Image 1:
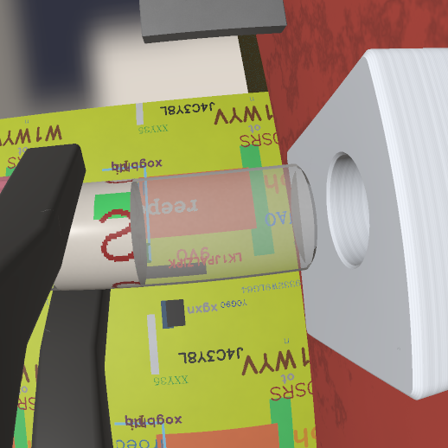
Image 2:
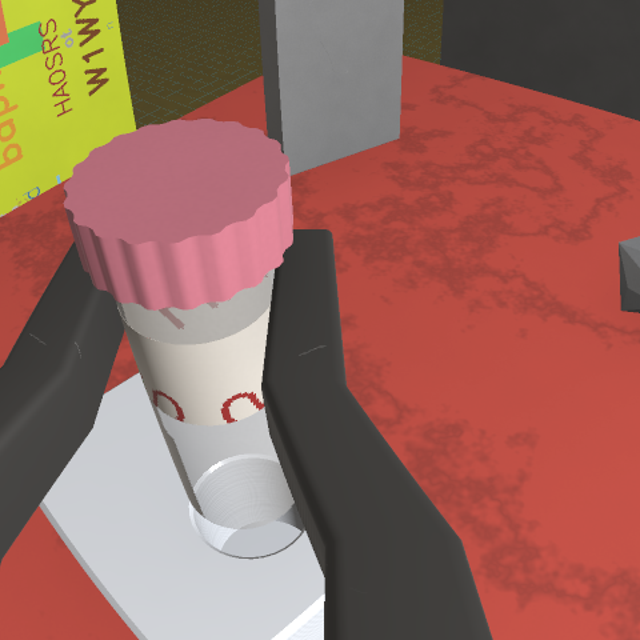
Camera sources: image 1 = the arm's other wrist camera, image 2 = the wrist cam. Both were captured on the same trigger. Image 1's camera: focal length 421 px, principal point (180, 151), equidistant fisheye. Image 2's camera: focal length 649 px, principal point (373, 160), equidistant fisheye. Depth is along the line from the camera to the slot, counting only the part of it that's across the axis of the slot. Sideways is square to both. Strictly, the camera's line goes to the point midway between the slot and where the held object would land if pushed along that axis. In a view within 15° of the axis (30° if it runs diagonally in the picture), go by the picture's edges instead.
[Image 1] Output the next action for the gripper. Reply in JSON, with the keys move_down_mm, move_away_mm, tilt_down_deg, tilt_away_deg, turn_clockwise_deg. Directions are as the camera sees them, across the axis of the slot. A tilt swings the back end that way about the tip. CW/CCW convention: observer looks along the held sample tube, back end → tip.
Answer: {"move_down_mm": 0.0, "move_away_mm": 0.1, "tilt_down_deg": 0, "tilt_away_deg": 0, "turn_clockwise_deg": 0}

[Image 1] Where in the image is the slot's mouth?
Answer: (345, 210)

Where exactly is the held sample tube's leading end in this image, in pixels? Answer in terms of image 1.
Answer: (302, 216)

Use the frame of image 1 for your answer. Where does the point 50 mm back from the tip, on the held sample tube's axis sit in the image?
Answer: (85, 236)

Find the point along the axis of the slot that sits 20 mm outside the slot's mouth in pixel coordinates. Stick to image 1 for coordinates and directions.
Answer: (262, 221)

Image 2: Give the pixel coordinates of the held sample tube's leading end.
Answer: (243, 480)

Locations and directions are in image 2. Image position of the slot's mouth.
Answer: (250, 504)

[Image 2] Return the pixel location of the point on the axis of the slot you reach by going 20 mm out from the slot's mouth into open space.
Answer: (237, 456)

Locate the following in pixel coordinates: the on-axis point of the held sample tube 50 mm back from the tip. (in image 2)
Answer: (202, 313)

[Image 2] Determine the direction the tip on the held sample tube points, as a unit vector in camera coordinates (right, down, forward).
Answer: [-0.01, 0.86, 0.52]

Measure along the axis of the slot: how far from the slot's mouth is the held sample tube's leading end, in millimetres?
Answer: 11 mm

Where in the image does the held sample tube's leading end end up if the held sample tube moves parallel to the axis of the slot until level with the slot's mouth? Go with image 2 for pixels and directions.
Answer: (250, 504)

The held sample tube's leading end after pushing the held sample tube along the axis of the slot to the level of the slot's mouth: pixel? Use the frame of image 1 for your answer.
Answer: (345, 210)
